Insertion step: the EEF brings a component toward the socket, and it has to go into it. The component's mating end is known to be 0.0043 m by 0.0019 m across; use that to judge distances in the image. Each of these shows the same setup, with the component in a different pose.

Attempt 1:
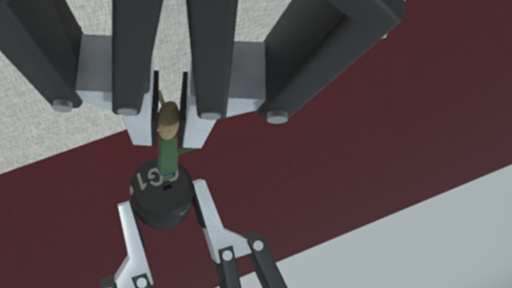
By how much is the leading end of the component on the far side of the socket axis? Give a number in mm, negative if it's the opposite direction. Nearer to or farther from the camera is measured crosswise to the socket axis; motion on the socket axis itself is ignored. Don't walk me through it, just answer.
-0.1

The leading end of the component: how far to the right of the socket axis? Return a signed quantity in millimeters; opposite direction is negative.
-0.1

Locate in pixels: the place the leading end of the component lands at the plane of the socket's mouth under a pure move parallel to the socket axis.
(167, 187)

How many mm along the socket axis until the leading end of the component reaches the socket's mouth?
14.0 mm

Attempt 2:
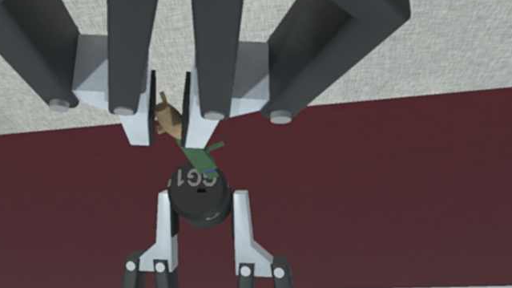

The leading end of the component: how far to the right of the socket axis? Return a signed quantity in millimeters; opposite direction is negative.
9.2

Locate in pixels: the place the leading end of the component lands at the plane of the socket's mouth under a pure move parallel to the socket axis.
(221, 189)

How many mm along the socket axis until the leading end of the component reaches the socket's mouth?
24.8 mm

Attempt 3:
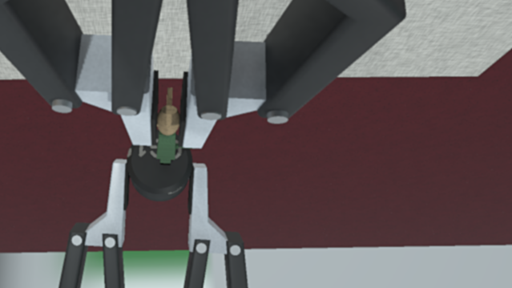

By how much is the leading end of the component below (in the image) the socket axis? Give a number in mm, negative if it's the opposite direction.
0.0

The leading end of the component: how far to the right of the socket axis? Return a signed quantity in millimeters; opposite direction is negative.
0.0

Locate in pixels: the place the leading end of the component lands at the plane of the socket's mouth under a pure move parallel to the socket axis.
(165, 162)

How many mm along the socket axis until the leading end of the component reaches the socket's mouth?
Can't tell exactly when looking along the axis: roughly 0 to 11 mm. A look from the side would settle it.

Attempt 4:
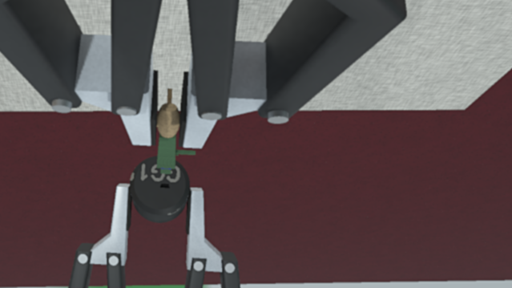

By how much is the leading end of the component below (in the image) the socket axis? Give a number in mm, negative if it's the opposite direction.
0.0

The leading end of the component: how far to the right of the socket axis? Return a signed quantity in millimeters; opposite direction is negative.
0.0

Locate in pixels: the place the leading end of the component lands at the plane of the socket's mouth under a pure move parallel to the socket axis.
(165, 185)

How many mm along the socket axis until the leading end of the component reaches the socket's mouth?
Can't tell exactly when looking along the axis: roughly 10 to 35 mm. A look from the side would settle it.

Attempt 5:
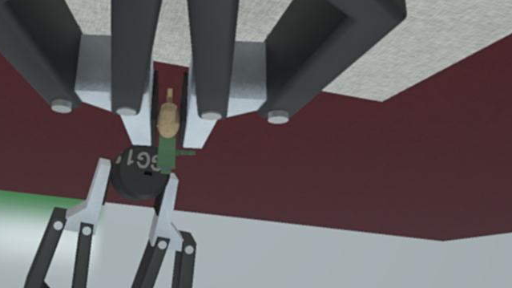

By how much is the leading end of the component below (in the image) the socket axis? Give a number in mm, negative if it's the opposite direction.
2.7

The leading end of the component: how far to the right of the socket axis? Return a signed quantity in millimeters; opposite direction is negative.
-0.6

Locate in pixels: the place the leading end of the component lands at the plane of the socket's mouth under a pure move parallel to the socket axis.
(147, 178)

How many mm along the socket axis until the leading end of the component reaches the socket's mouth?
Can't tell exactly when looking along the axis: roughly 26 to 52 mm. A look from the side would settle it.

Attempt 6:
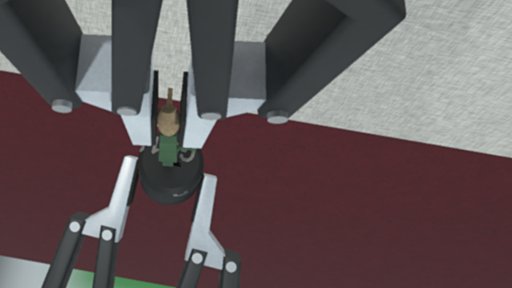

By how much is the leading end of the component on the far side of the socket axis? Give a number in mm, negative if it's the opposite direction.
-0.9

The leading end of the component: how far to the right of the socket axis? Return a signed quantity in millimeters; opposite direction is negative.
-3.4

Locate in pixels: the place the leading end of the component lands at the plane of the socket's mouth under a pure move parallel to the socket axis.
(167, 165)

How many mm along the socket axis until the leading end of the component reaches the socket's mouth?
1.5 mm

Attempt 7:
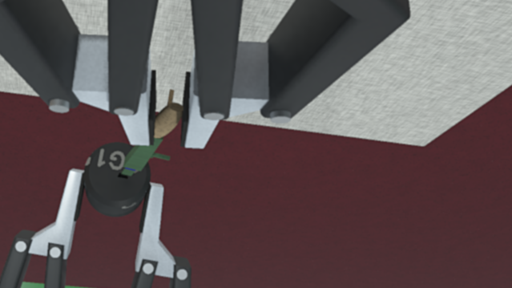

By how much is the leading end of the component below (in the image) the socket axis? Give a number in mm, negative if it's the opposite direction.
-0.4

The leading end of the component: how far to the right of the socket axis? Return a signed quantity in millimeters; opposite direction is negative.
1.2

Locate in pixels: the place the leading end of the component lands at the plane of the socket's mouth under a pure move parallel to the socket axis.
(126, 174)

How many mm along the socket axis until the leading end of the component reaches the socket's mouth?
Can't tell exactly when looking along the axis: roughly 0 to 11 mm. A look from the side would settle it.

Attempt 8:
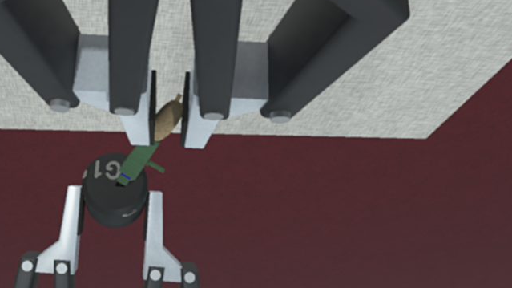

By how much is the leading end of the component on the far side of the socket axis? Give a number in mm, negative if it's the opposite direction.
-1.2

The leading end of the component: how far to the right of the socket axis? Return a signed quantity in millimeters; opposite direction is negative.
0.6

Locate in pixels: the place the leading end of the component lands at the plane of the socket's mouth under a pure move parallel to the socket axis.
(121, 186)

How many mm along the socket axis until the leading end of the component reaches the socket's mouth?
7.7 mm
